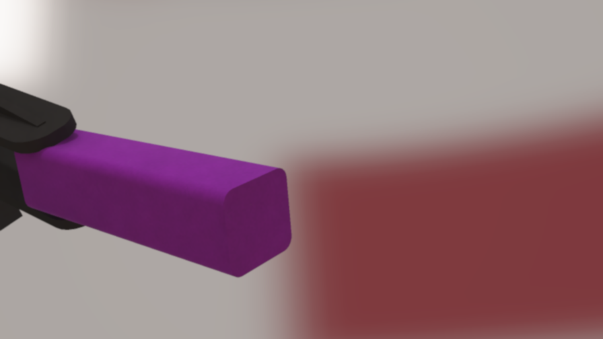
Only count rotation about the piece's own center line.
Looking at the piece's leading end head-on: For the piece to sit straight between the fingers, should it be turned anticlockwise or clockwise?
Anticlockwise
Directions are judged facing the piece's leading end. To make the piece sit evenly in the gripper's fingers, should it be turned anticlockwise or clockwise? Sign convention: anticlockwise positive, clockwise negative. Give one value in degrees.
+16.8
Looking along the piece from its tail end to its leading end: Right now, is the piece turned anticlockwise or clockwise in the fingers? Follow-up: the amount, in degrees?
16.8° anticlockwise
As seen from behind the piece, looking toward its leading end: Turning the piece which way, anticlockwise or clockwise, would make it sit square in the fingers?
Clockwise
